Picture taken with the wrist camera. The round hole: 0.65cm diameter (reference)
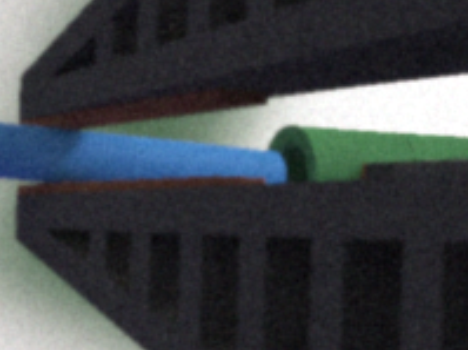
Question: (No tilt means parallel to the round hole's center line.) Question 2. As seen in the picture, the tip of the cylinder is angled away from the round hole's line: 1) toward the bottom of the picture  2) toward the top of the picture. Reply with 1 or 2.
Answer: 1
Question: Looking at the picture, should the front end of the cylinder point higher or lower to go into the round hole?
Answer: higher
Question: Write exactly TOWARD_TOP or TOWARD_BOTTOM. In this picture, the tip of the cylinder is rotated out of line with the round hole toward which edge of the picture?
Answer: TOWARD_BOTTOM
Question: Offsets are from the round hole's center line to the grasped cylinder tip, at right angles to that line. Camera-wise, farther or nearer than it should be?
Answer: Nearer
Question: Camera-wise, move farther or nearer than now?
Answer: Farther
